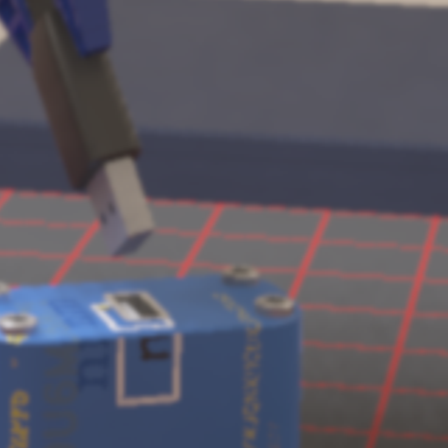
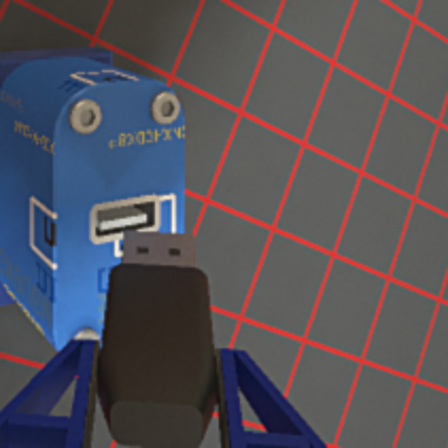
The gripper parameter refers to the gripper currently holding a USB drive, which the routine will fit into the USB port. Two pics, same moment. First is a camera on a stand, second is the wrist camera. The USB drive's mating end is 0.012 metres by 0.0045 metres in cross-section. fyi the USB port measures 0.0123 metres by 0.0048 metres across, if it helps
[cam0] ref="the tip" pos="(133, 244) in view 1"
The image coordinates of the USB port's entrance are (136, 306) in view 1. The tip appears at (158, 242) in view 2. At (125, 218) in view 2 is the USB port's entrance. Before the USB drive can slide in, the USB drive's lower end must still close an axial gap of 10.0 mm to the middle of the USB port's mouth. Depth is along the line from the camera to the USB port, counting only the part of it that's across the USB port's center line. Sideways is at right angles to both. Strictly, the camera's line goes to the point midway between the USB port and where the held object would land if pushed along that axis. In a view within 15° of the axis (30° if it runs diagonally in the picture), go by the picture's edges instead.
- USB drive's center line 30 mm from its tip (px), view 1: (70, 65)
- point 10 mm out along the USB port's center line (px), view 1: (137, 242)
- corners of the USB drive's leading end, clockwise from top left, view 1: (129, 236), (156, 228), (137, 252), (110, 259)
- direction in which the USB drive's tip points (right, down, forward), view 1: [0.34, 0.87, -0.35]
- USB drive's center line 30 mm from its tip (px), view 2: (156, 377)
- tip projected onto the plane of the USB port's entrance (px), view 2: (129, 223)
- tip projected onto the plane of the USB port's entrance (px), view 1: (131, 308)

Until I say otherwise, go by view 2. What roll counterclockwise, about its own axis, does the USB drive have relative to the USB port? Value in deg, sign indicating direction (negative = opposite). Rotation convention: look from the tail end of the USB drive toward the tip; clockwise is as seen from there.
3

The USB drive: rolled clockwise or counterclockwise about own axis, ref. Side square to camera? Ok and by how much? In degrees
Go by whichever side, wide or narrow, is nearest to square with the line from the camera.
0°

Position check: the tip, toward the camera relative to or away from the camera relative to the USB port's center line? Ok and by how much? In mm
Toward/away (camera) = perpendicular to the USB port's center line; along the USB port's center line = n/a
away, 1 mm

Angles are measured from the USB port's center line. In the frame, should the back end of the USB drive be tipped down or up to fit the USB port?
up

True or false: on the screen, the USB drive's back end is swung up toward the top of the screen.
False

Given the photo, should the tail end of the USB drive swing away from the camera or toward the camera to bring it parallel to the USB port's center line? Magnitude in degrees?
away, 19°

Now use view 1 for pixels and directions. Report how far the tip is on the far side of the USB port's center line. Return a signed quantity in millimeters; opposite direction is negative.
-1
